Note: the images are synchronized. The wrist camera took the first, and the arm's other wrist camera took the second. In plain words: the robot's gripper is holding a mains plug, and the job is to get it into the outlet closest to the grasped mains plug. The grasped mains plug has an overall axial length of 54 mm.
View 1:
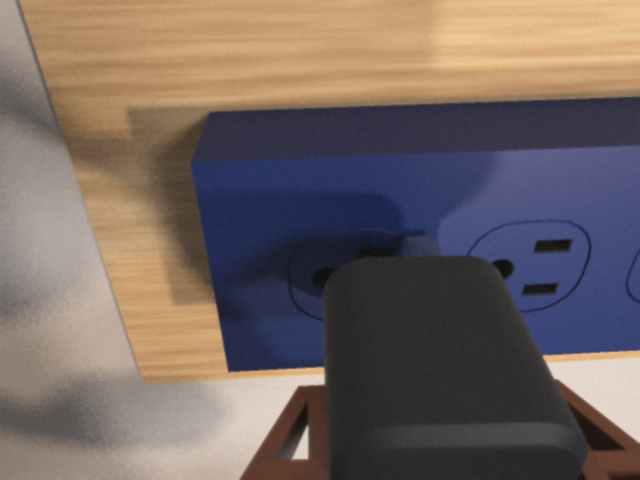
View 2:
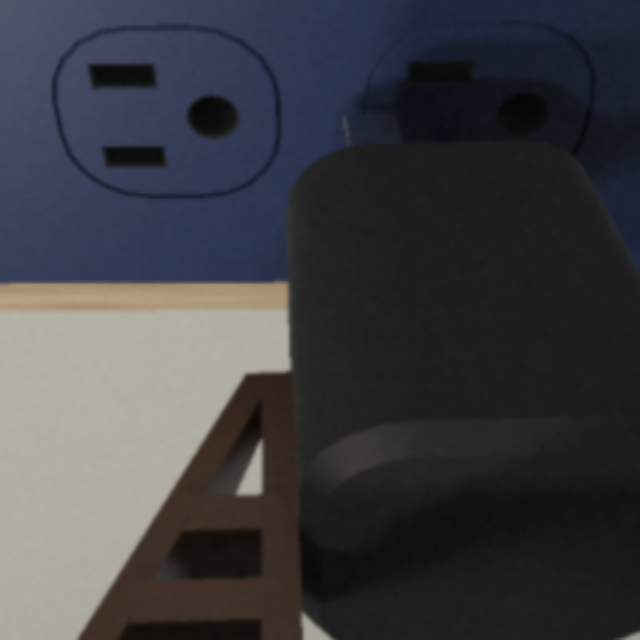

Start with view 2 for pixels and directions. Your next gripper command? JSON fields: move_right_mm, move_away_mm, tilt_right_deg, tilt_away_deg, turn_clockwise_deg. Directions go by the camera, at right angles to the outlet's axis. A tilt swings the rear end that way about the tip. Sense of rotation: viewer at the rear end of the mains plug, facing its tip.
{"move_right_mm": 10.1, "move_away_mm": -2.4, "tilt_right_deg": -2, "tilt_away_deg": 0, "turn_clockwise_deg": 0}
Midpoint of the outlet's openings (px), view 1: (352, 277)
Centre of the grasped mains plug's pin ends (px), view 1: (393, 262)
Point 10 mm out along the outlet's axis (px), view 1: (357, 307)
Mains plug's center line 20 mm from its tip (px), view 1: (409, 326)
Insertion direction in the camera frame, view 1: [-0.05, -0.56, 0.83]
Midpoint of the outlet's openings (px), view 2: (476, 115)
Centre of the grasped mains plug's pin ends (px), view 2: (405, 156)
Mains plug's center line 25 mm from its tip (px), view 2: (439, 293)
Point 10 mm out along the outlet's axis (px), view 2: (491, 161)
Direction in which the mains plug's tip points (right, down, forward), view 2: [-0.02, -0.57, 0.82]
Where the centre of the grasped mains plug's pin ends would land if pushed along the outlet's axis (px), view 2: (404, 148)
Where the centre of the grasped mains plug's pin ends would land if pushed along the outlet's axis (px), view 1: (392, 257)
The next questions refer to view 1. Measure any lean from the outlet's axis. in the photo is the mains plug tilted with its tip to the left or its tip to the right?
right
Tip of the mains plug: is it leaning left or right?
Right.
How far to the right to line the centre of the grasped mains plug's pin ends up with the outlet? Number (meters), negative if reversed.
-0.0099
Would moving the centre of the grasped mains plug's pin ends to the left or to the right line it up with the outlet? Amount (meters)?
Left, 0.0099 m
